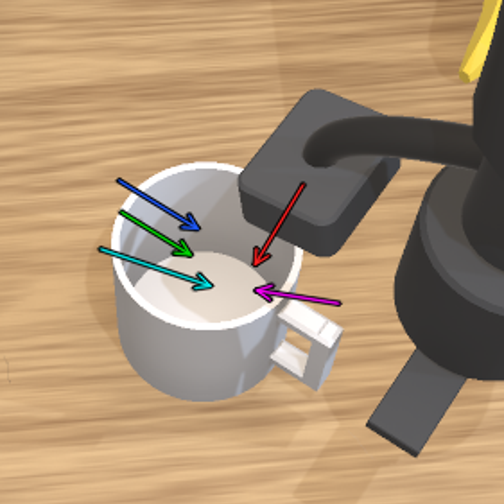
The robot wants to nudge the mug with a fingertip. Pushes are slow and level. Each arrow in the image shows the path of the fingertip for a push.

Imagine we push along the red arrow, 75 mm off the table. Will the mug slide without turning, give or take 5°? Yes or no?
No
